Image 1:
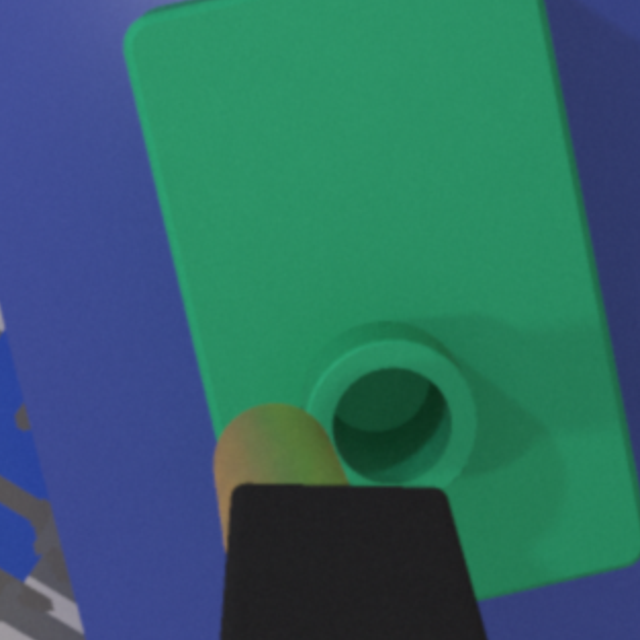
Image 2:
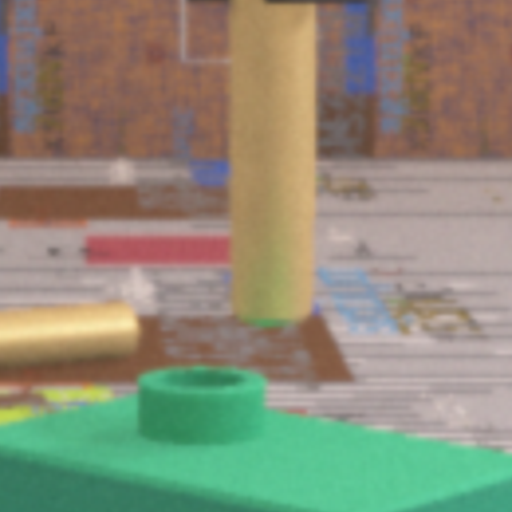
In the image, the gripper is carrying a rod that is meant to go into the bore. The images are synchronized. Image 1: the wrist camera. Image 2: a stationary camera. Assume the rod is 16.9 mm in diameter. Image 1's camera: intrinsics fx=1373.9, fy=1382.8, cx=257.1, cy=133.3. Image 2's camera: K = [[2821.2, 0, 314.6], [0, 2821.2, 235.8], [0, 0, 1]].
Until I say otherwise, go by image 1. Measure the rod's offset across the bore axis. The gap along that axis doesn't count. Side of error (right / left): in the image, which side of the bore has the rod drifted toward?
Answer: Left

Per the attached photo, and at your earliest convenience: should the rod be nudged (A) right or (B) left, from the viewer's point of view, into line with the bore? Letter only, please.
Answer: A

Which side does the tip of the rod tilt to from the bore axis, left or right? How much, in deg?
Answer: left, 4°

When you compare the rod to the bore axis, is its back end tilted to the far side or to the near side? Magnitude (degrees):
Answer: near side, 3°

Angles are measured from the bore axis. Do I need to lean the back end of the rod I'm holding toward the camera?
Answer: No.
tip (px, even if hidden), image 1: (272, 458)
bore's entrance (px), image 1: (392, 426)
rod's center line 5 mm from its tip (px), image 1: (275, 469)
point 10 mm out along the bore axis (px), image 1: (400, 450)
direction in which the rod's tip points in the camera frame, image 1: [-0.08, -0.07, 0.99]
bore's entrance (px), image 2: (201, 379)
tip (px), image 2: (271, 318)
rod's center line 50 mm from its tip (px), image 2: (273, 76)
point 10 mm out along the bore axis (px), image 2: (202, 330)
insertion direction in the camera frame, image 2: [-0.01, 0.99, 0.15]
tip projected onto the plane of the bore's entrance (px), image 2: (271, 368)
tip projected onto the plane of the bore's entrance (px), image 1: (270, 432)
